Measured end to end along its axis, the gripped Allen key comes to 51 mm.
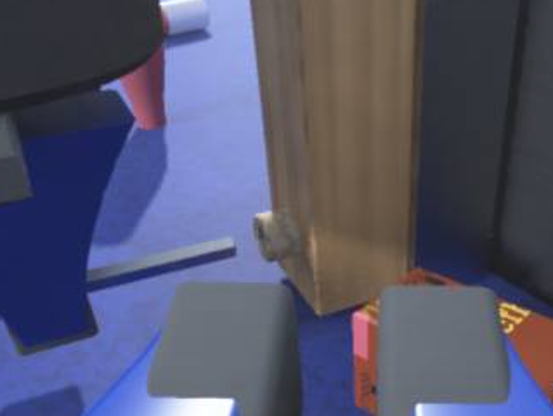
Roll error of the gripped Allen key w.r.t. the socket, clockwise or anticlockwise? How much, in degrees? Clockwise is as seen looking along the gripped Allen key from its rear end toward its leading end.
Unclear from this view: somewhere between 15.0 deg clockwise and 19.0 deg anticlockwise. I'd look again from closer, or from another side.
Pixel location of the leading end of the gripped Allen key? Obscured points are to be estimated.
x=233, y=246
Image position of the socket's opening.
x=261, y=239
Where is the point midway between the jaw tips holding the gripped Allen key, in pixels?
x=53, y=316
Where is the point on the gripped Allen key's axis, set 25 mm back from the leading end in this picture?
x=114, y=275
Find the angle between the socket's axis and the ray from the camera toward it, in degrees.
75.5 deg
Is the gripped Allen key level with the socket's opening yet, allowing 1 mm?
No
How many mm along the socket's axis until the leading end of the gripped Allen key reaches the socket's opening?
6.3 mm
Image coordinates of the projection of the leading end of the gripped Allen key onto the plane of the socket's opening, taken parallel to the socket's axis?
x=261, y=239
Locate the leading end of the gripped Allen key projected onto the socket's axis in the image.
x=233, y=246
